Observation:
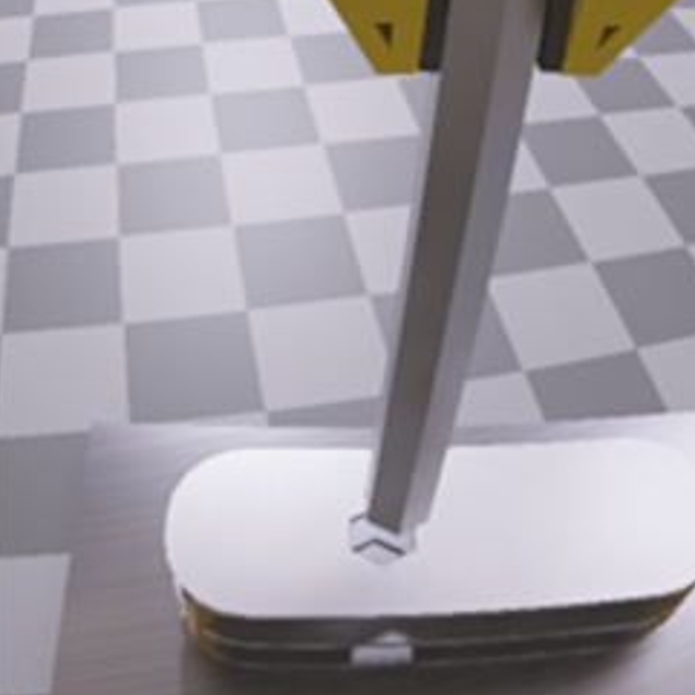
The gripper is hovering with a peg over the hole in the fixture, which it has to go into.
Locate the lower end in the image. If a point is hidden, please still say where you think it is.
(395, 507)

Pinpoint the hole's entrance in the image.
(382, 533)

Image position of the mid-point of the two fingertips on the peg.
(482, 49)

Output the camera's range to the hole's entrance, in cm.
16.4 cm

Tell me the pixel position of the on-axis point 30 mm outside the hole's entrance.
(399, 442)

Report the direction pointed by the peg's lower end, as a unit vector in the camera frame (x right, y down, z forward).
[-0.05, 0.86, 0.51]

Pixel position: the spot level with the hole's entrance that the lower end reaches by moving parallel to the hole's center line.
(386, 554)

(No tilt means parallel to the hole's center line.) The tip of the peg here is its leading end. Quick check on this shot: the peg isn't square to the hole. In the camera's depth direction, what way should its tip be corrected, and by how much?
Away from the camera, 7°

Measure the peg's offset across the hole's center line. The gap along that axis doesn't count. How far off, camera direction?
3.8 mm too close to the camera.

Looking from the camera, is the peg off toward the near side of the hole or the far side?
Near side

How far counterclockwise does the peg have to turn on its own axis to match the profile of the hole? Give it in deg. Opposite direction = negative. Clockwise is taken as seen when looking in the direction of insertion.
0
